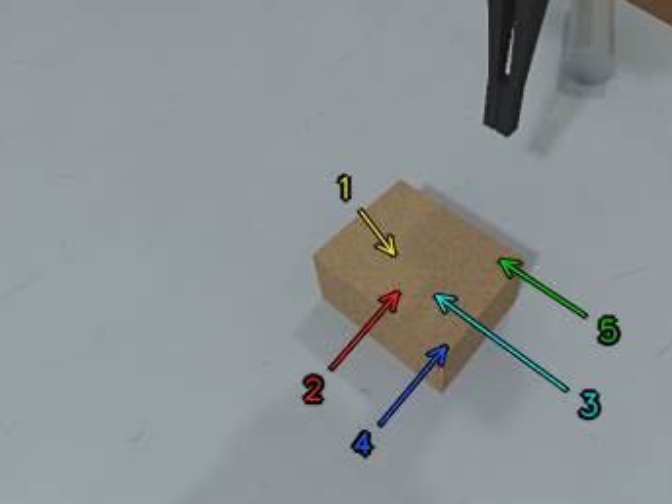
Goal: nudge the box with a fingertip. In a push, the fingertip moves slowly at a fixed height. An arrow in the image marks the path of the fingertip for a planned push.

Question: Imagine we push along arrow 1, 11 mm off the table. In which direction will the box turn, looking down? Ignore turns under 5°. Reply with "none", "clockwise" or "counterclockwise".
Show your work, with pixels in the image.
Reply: The push goes from (360, 211) to (393, 253).
In the image, it goes mostly down.
The center of mass is at (419, 279). Projected to the push's height, it's at (419, 287).
The push's line passes through the center of mass.
Pushing down, through the center of mass, slides it with almost no turn.
Answer: none
